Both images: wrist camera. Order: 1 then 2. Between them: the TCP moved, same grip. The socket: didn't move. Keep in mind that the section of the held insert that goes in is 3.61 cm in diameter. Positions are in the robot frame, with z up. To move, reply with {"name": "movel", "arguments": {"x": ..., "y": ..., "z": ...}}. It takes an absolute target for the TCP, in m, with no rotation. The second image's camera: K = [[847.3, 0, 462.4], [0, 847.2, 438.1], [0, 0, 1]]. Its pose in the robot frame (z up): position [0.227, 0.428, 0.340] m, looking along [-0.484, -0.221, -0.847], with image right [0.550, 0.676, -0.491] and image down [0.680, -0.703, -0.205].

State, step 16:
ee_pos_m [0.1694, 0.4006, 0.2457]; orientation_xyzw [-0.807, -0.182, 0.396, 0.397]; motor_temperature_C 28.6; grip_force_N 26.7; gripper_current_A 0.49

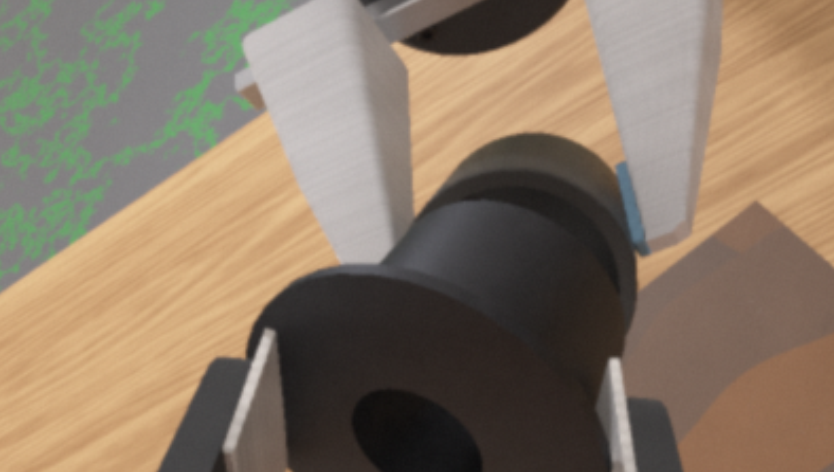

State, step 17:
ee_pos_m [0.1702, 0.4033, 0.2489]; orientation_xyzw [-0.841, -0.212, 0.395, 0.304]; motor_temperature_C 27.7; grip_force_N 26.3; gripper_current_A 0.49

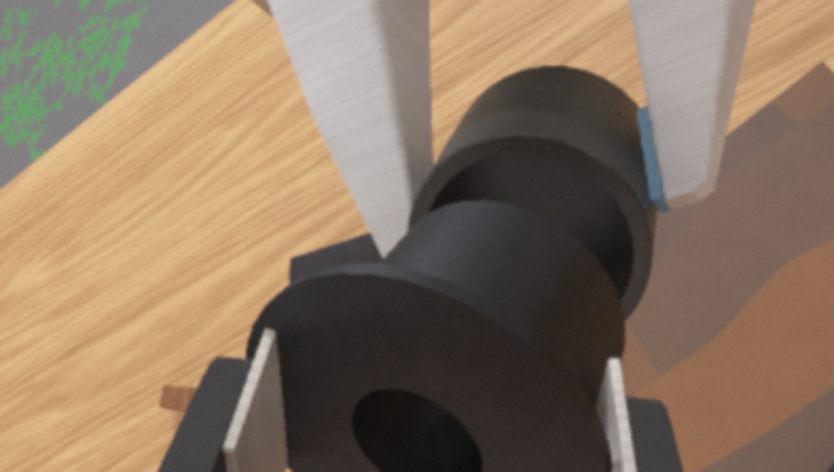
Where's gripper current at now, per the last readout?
0.49 A

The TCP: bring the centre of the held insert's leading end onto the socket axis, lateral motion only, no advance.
{"name": "movel", "arguments": {"x": 0.1706, "y": 0.3970, "z": 0.2440}}

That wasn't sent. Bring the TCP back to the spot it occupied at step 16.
{"name": "movel", "arguments": {"x": 0.1694, "y": 0.4006, "z": 0.2457}}
